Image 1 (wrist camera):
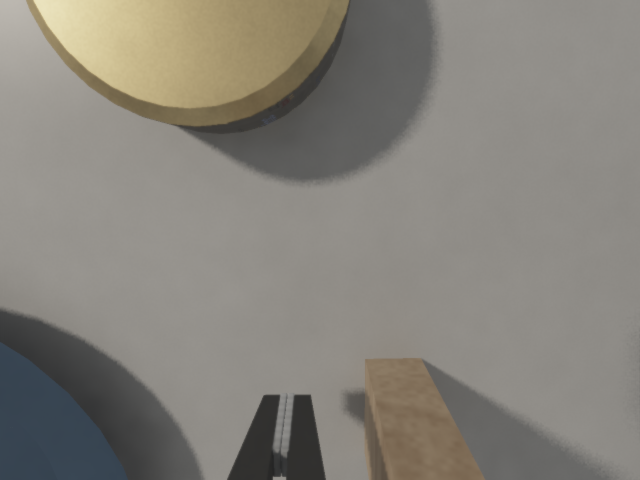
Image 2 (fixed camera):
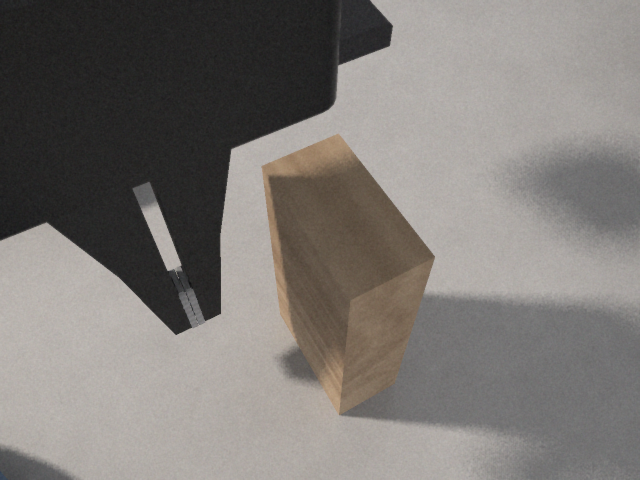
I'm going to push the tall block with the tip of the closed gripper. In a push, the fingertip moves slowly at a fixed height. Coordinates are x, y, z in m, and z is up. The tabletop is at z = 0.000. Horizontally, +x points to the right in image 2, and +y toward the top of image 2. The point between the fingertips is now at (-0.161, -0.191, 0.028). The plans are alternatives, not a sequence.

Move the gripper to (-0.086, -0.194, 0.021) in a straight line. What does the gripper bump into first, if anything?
The tall block

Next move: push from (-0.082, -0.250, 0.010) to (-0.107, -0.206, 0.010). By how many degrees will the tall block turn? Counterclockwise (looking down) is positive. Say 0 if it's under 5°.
0

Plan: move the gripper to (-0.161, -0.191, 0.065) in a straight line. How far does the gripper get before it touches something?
All the way

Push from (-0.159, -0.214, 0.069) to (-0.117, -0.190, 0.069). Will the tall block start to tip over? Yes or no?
Yes

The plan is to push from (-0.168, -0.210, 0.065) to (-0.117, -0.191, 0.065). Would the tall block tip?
Yes

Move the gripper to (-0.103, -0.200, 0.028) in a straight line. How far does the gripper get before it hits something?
About 0.018 m

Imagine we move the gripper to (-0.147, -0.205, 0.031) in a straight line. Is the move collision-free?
Yes

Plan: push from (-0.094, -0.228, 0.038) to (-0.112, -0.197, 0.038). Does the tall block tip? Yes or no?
No
